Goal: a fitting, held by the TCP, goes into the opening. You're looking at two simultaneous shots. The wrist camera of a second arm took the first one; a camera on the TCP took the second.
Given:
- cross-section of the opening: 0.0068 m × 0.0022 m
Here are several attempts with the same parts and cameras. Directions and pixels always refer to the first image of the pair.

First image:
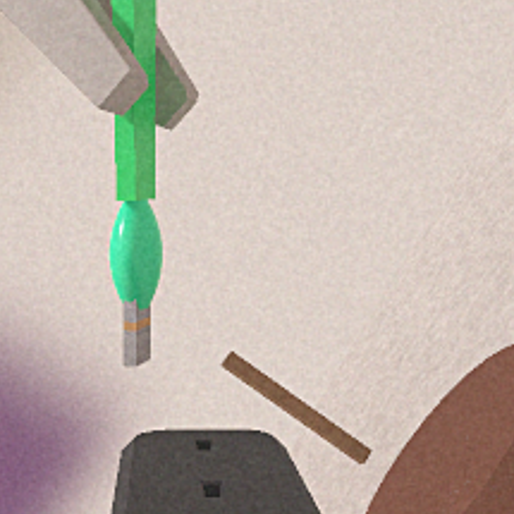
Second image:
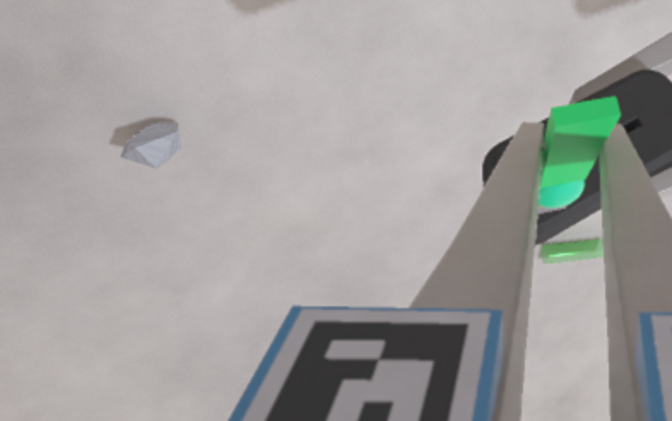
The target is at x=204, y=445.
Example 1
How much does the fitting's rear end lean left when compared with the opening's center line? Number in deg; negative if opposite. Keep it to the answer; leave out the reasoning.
0
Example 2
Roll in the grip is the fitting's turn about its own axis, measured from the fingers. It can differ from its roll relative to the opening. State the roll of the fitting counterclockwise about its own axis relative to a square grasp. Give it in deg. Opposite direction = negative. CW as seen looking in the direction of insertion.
14
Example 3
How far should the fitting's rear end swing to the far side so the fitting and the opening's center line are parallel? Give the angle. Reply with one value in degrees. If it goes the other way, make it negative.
3
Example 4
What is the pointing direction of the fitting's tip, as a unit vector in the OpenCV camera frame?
[-0.01, 0.98, 0.20]
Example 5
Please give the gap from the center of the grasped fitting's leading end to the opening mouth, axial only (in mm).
11.2

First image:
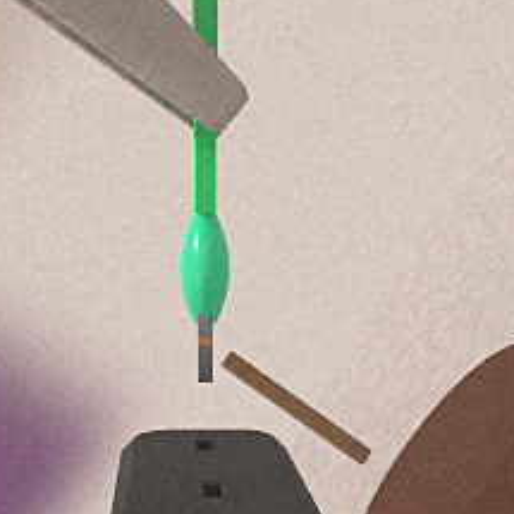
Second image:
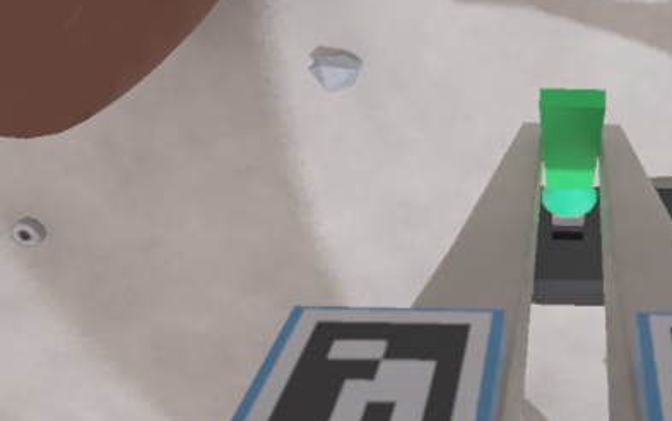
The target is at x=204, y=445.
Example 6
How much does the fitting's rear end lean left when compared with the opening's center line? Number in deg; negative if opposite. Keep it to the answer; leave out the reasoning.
0
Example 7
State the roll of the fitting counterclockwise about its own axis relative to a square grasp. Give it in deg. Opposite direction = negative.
0
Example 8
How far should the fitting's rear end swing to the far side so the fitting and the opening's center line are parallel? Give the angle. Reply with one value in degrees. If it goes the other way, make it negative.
0
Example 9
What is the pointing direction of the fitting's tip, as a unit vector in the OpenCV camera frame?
[-0.01, 0.99, 0.16]
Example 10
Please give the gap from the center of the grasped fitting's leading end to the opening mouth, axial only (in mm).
9.5

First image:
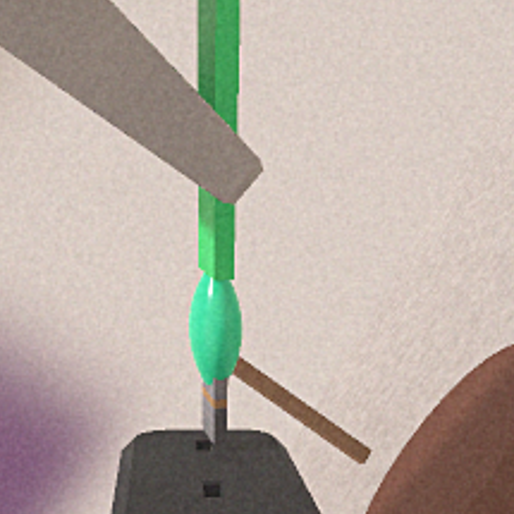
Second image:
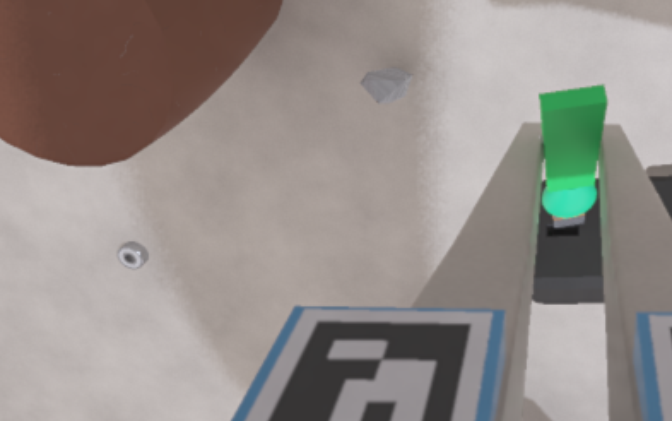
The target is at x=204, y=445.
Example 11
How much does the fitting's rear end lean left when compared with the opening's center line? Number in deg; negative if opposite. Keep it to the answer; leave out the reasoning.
0
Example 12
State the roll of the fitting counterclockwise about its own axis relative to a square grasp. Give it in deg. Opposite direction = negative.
11
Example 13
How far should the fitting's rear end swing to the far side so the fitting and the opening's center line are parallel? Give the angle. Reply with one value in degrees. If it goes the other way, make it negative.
9
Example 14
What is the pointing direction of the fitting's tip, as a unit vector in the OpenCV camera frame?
[-0.02, 0.95, 0.31]
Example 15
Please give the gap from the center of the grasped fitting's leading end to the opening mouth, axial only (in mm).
1.7
